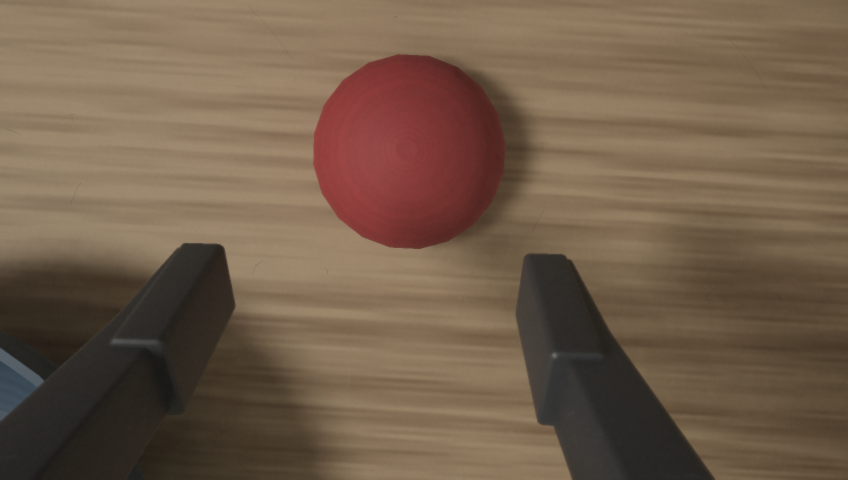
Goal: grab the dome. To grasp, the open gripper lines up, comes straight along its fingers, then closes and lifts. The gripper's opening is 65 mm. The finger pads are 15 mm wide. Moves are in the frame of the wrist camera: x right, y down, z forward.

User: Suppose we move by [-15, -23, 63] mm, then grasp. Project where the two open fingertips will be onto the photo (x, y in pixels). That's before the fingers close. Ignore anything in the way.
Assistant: [253, 196] and [443, 202]

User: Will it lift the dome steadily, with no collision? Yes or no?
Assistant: No
